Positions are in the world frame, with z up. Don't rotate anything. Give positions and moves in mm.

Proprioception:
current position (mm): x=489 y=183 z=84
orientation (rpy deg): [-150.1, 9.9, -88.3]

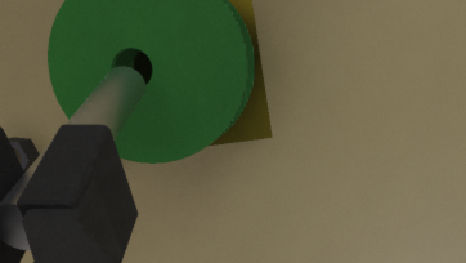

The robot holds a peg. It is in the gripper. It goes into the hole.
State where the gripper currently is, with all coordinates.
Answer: x=489 y=183 z=84
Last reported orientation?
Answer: [-150.1, 9.9, -88.3]
